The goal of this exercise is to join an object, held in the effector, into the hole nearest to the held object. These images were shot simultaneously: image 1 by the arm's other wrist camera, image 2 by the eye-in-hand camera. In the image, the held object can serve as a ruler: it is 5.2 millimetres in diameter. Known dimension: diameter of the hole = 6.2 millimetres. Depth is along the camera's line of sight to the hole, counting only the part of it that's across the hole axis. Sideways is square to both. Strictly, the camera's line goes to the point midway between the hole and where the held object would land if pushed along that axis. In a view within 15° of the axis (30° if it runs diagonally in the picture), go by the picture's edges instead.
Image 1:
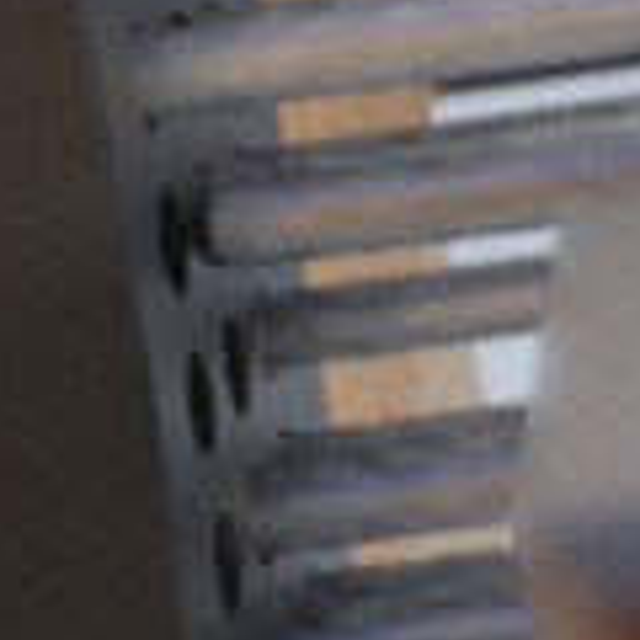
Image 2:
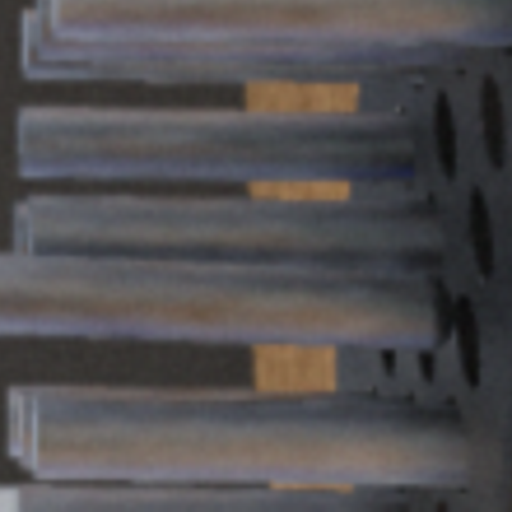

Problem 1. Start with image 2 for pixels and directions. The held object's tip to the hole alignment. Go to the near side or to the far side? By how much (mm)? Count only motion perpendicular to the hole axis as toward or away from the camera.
2 mm to the near side
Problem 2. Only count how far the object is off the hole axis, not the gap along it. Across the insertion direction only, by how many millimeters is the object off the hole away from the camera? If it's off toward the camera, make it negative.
+2 mm
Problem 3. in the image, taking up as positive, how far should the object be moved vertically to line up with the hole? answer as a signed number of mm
-2 mm
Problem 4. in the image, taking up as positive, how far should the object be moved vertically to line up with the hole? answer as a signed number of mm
-2 mm
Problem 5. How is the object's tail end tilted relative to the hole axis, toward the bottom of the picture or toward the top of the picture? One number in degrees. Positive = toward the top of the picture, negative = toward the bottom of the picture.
1.4
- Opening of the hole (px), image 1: (174, 241)
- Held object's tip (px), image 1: (187, 231)
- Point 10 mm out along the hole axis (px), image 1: (344, 217)
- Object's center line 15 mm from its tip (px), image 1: (438, 199)
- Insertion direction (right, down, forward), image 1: [-0.99, 0.14, 0.01]
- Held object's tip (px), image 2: (455, 312)
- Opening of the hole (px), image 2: (467, 340)
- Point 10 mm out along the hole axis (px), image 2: (332, 338)
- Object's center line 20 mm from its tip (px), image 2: (189, 300)
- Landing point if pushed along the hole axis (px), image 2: (457, 312)
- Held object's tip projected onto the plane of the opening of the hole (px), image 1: (184, 231)
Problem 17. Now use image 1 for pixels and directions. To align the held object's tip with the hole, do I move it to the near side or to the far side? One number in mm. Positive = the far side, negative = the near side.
-3
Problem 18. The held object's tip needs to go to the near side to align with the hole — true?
Yes
